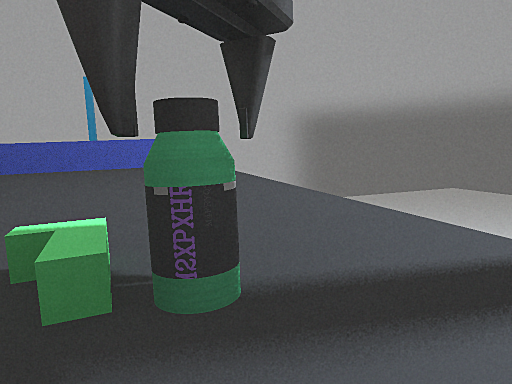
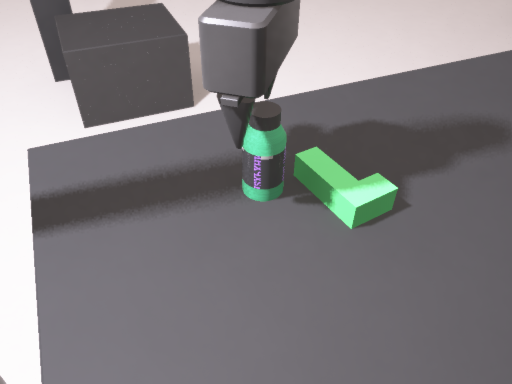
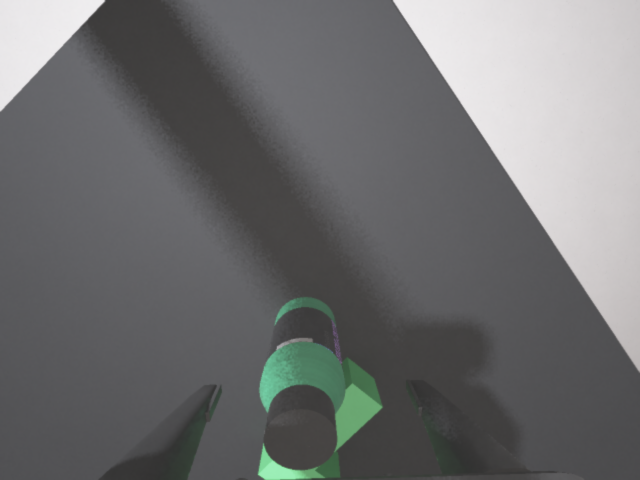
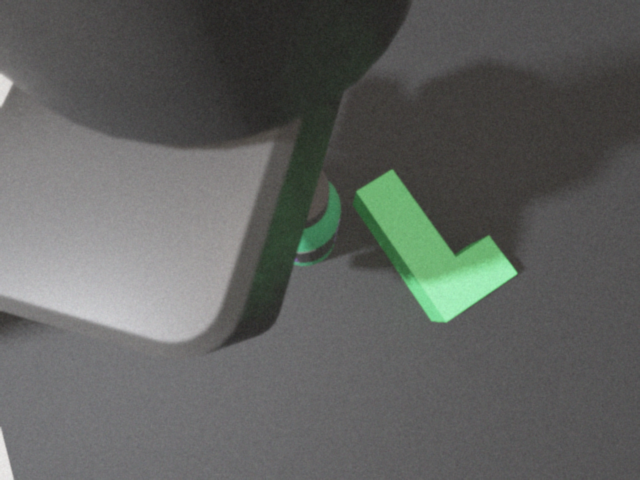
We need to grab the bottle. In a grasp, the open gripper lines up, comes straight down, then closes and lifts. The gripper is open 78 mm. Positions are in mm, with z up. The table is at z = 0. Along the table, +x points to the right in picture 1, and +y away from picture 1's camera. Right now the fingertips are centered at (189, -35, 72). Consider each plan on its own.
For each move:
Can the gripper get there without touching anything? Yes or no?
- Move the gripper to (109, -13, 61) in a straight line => Yes
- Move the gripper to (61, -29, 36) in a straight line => Yes
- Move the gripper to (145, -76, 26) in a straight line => No
